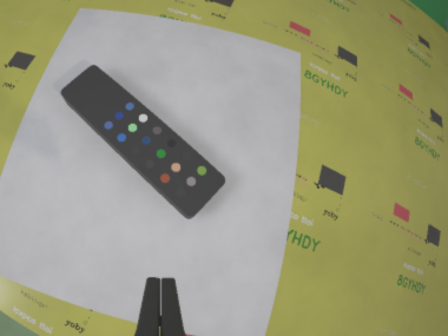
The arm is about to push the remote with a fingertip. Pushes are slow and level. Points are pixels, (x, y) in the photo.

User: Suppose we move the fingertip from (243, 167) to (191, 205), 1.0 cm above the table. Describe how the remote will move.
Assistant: It slides, and turns clockwise by about 20° (seen from above).
